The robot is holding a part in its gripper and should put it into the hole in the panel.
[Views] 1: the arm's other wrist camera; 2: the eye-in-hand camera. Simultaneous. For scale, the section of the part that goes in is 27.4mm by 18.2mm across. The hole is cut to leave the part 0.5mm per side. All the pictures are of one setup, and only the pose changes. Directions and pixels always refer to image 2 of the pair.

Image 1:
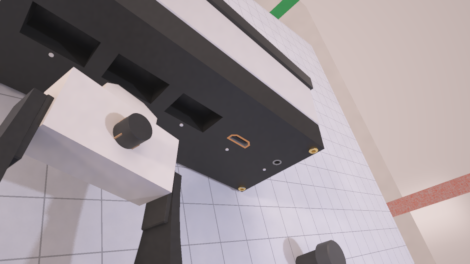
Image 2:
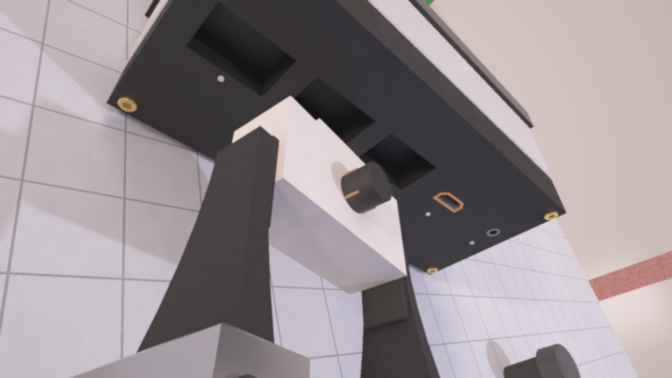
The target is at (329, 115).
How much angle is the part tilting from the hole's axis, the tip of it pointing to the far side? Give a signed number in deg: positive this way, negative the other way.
0

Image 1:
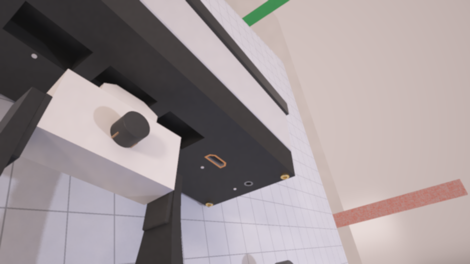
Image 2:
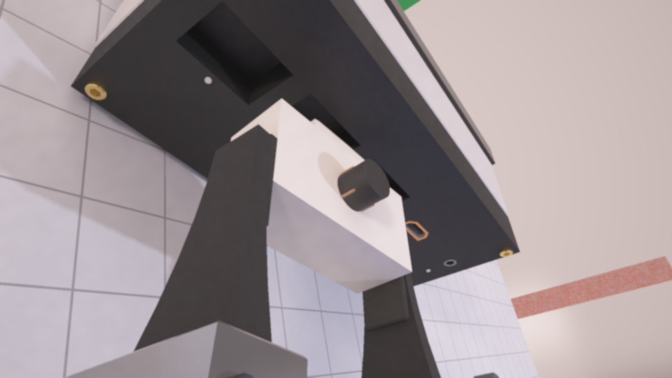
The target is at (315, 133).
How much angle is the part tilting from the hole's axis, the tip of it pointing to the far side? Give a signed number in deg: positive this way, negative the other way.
0

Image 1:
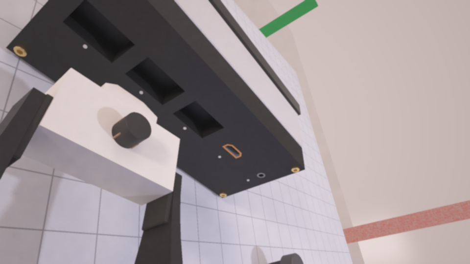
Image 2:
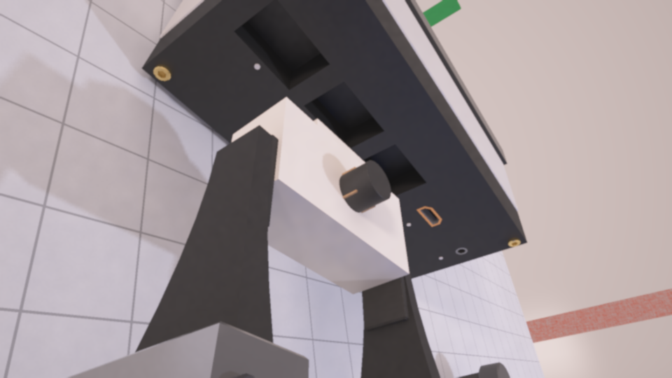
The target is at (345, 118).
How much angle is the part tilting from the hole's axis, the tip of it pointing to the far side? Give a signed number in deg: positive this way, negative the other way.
-2

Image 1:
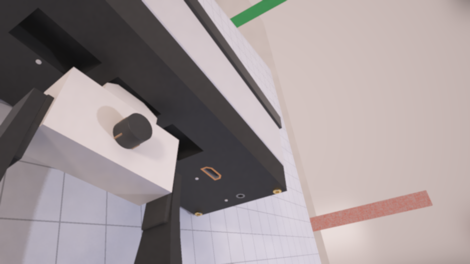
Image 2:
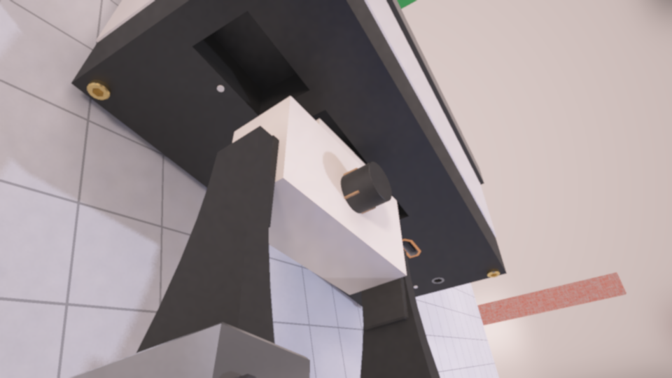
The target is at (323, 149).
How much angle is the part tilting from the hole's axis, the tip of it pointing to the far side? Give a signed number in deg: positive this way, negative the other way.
0

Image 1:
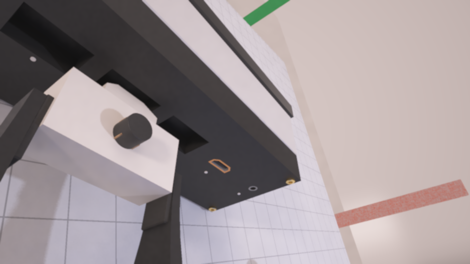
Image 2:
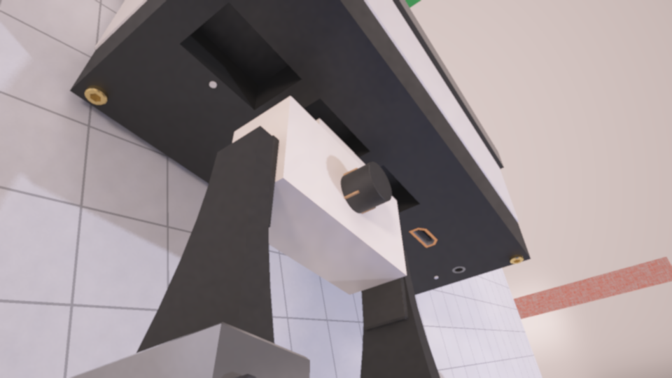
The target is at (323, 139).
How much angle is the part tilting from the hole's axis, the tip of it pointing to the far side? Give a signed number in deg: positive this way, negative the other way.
0

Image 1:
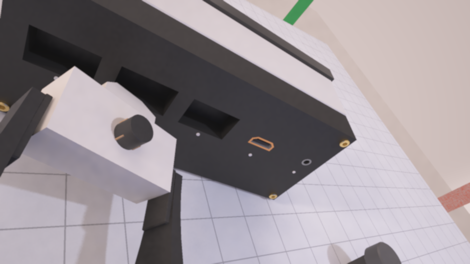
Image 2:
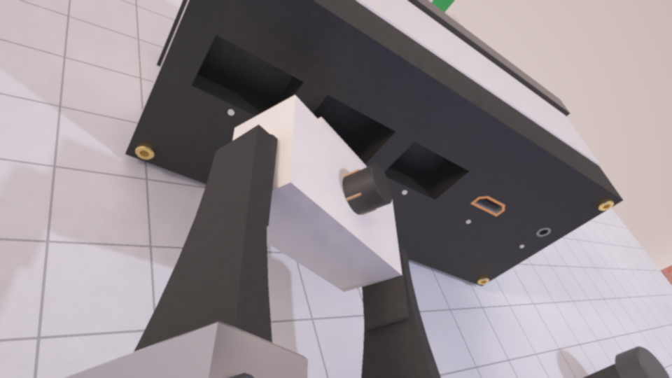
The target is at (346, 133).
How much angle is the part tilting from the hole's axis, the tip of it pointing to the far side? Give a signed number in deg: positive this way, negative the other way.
-6
